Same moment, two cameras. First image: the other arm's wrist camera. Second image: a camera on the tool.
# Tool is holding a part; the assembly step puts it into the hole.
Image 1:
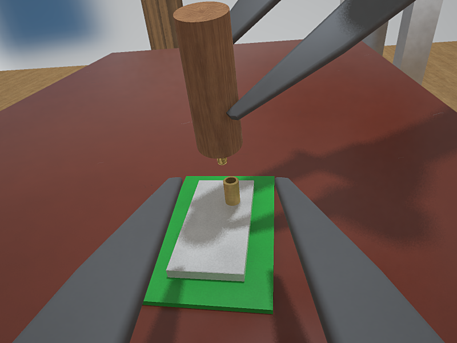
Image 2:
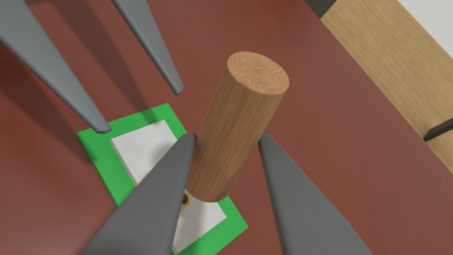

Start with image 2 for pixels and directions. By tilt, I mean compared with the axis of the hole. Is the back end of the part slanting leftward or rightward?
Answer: It slants leftward.

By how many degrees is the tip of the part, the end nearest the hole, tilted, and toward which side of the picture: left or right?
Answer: 9° to the right

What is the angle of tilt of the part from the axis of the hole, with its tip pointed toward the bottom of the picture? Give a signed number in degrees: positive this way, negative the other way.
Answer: 9

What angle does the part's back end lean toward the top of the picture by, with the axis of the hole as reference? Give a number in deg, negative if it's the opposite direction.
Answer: 9

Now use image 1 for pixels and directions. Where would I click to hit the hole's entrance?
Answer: (230, 180)

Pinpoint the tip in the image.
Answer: (222, 161)

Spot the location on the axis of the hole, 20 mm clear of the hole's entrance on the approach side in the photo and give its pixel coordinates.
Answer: (227, 151)

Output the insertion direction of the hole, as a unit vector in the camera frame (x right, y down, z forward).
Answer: [0.09, 0.84, 0.54]

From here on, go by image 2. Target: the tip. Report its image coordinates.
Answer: (200, 194)

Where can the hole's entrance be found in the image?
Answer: (183, 198)

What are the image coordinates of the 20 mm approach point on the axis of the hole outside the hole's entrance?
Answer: (196, 186)

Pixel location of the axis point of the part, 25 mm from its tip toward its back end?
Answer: (212, 168)

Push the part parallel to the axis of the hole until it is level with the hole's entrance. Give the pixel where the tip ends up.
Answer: (193, 200)

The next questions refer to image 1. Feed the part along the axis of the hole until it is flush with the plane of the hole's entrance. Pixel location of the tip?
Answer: (224, 176)

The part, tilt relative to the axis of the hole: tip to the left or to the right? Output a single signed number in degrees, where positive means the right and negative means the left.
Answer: 1
